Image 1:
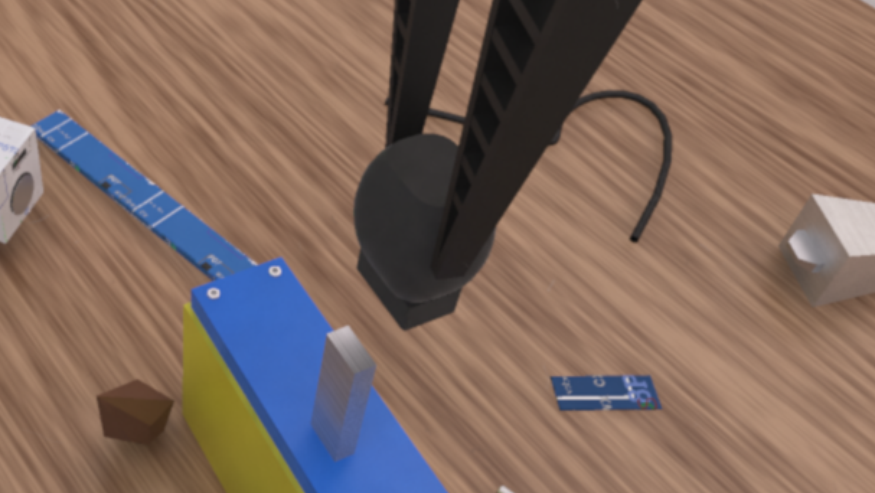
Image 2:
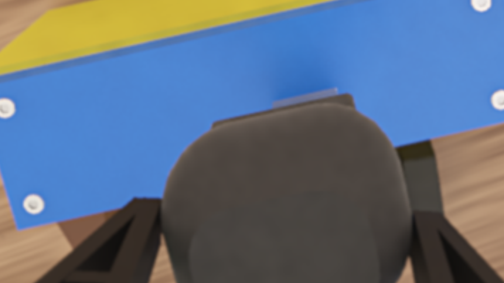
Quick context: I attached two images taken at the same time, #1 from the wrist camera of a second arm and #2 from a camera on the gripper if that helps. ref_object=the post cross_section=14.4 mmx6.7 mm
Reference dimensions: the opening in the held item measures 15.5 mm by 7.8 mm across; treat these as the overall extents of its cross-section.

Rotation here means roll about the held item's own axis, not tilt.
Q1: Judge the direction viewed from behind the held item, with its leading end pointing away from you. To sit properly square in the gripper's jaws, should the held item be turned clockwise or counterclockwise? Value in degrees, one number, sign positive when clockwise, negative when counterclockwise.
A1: 16
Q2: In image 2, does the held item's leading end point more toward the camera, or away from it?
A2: away
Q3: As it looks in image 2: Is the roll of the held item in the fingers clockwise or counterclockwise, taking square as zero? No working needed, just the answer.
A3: counterclockwise
